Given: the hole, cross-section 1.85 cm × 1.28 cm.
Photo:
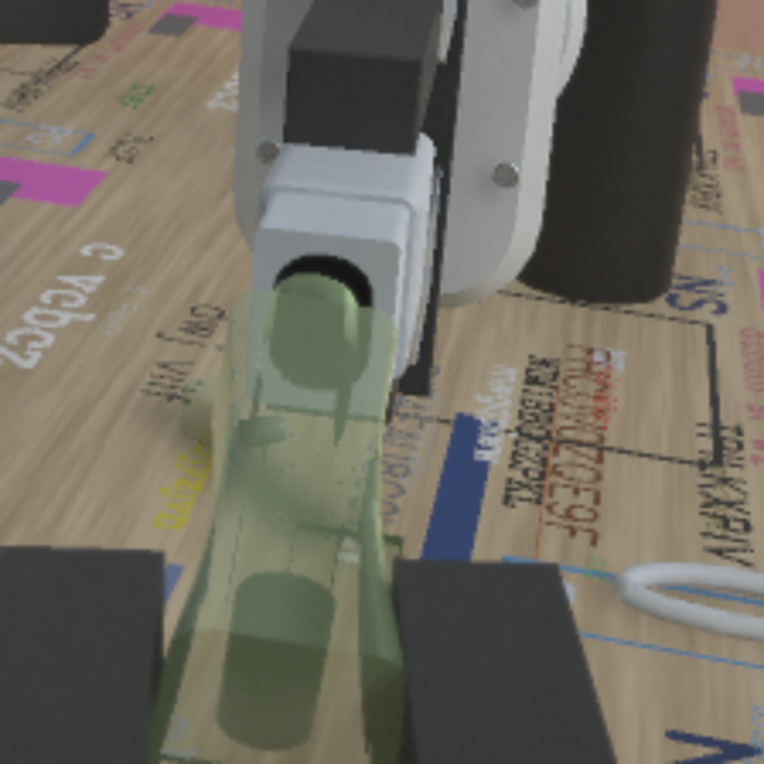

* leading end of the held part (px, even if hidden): (307, 336)
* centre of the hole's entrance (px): (320, 323)
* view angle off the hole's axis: 24°
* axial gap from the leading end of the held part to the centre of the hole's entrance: 13.7 mm
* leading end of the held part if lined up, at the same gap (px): (306, 368)
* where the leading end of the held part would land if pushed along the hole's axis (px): (321, 292)

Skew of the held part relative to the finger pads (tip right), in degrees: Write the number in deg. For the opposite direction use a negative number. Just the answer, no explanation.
3

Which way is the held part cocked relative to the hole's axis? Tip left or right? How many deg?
5° left

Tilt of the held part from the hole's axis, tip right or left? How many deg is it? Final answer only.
5° left

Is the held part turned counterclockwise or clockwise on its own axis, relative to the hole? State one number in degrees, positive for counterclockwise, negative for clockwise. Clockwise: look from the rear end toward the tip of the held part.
-5

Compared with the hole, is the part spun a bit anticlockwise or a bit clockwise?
clockwise

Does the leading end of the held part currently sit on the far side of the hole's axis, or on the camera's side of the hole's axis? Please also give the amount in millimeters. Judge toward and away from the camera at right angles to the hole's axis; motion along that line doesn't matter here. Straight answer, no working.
4.0 mm to the camera's side

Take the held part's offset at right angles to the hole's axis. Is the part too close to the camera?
Yes.

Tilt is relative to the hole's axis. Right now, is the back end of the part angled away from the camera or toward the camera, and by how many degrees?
Toward the camera, 2 degrees

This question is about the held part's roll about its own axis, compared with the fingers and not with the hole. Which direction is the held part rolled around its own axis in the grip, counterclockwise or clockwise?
clockwise
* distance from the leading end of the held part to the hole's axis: 4.1 mm
